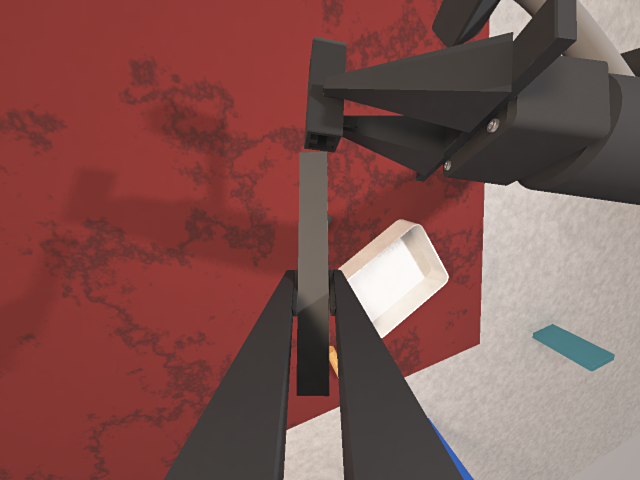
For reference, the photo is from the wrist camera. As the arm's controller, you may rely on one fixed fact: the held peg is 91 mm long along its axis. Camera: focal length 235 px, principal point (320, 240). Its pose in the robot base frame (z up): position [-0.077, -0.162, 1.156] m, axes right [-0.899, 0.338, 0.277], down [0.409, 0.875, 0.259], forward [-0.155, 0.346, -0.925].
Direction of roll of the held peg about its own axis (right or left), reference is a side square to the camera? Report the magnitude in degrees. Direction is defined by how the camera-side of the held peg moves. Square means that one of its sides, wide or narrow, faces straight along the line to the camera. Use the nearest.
Left, 4°
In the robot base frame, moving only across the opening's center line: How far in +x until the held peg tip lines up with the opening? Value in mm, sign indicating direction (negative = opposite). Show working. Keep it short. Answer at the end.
Move right ≈ 3.1 mm, along [-0.88, 0.40, 0.26]
Move away from the camera ≈ 6.2 mm, along [-0.06, 0.45, -0.89]
x: 3.1 × -0.88 + 6.2 × -0.06 = -3.1 mm
Answer: -3.1
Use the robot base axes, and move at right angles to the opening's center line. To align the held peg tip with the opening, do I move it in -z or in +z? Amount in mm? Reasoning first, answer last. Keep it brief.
Move right ≈ 3.1 mm, along [-0.88, 0.40, 0.26]
Move away from the camera ≈ 6.2 mm, along [-0.06, 0.45, -0.89]
z: 3.1 × 0.26 + 6.2 × -0.89 = -4.7 mm
Answer: -z, 4.7 mm
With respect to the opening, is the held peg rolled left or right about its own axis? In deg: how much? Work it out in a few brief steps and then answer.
Across its leading end, its midline runs from (301, 159) to (327, 158)
Matched to the opening, that would run from (301, 157) to (326, 159)
So it's rolled about 12° left
Answer: Left, 12°
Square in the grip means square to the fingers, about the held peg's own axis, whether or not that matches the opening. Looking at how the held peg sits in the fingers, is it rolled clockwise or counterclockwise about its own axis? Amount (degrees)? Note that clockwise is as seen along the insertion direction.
Counterclockwise, 4°
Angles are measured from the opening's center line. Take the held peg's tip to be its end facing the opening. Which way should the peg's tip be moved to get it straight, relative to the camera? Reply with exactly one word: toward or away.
toward
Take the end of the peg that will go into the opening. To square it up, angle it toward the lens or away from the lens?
Toward the lens
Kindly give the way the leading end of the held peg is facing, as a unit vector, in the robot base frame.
[-0.43, -0.79, -0.44]
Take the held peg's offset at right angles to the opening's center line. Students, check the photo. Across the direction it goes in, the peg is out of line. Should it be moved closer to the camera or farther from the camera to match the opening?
Farther
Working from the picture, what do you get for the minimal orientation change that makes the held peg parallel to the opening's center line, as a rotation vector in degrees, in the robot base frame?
[-3, 3, -2]
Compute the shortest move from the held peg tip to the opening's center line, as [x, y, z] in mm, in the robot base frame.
[-3.2, 4.0, -4.7]
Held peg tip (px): (314, 158)
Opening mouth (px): (322, 142)
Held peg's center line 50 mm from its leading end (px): (314, 273)
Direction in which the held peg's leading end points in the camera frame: [0.00, -0.98, 0.20]
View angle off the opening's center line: 60°
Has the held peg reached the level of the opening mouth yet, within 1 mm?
No
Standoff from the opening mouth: 11.4 mm
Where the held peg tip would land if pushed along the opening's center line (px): (315, 134)
